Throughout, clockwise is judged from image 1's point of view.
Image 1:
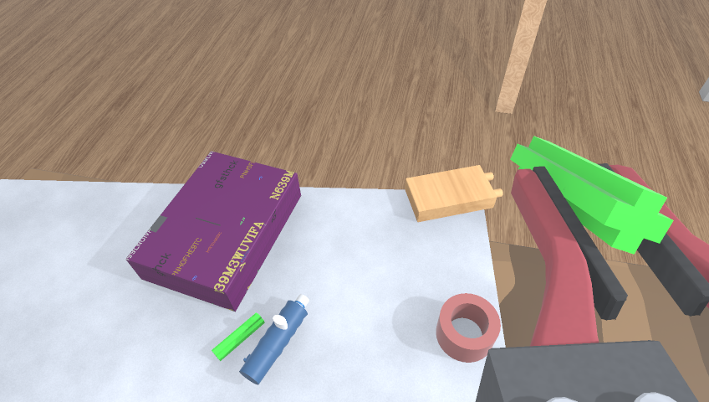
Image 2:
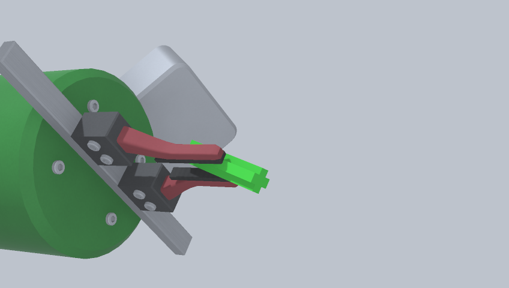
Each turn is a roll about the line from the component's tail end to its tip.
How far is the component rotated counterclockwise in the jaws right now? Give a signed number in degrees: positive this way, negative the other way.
-21
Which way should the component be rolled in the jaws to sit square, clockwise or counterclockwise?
Counterclockwise
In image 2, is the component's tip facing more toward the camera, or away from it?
Toward
